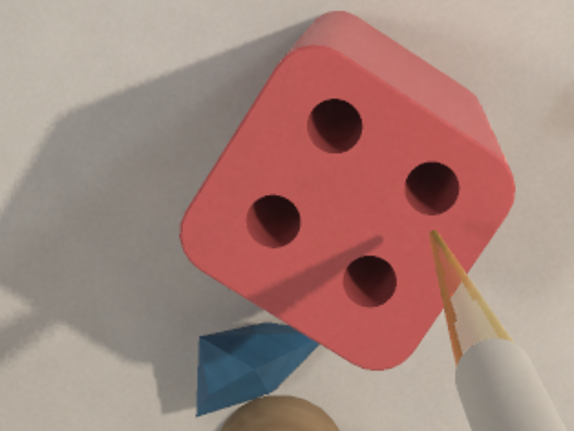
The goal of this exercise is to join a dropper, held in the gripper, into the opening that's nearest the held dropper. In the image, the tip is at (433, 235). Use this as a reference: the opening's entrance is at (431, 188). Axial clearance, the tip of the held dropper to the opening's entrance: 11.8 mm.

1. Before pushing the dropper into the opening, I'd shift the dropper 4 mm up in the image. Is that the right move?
Not yet. Swing the dropper's tail end 5° left and 3° up in the image, pivoting on its tip. Then make that move, and guide it straight in.

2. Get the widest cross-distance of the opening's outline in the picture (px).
55

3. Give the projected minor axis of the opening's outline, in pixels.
53

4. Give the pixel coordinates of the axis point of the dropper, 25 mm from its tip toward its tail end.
(458, 291)

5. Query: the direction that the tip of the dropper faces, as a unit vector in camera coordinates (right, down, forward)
[-0.10, -0.29, 0.95]

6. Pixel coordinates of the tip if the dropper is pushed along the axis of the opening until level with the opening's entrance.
(431, 216)

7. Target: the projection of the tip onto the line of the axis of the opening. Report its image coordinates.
(434, 205)

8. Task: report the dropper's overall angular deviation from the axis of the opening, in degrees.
6
